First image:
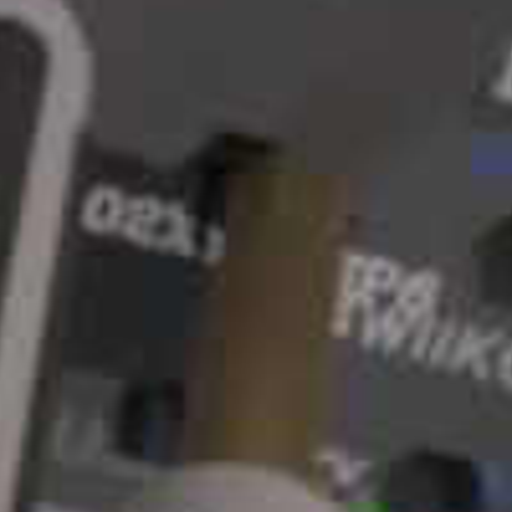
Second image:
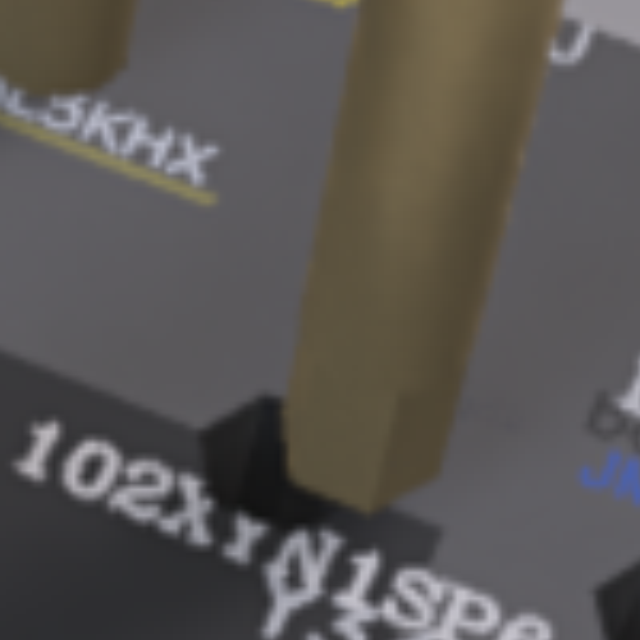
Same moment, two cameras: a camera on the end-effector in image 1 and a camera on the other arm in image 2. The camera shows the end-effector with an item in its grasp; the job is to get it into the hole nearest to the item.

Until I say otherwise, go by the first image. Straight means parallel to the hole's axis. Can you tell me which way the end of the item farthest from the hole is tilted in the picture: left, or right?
Left
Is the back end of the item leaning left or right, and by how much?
Left, 3°
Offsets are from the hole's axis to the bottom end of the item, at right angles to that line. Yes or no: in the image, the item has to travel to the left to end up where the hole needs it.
Yes
